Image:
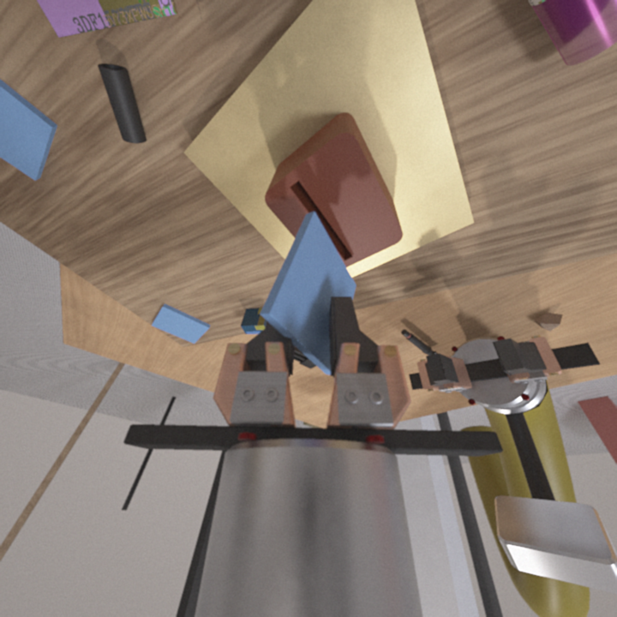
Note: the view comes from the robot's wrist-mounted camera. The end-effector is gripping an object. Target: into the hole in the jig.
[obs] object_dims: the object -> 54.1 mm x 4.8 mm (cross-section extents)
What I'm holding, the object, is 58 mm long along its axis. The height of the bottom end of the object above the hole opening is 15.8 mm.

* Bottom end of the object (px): (334,253)
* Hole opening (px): (324,225)
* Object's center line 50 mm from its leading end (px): (308,332)
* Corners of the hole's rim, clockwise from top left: (289,187), (298,180), (352,256), (344,260)
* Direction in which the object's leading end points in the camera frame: [0.28, -0.81, 0.51]
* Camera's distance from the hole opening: 14.8 cm
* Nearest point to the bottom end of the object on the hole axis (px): (323,241)
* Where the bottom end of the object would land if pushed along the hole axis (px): (334,237)
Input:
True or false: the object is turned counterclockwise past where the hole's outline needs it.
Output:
False
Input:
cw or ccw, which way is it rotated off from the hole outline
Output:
cw
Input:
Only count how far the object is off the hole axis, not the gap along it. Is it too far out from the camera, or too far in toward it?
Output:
Too far out from the camera, 7.3 mm.
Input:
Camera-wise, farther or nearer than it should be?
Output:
Farther
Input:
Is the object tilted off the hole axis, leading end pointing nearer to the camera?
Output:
Yes
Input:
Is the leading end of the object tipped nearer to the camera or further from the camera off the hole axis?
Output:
Nearer
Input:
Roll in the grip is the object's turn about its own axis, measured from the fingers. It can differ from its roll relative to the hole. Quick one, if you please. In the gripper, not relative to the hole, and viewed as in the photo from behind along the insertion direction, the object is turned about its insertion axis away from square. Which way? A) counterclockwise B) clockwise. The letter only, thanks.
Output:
A
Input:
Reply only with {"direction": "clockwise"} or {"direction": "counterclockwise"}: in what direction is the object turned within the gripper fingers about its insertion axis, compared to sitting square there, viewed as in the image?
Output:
{"direction": "counterclockwise"}
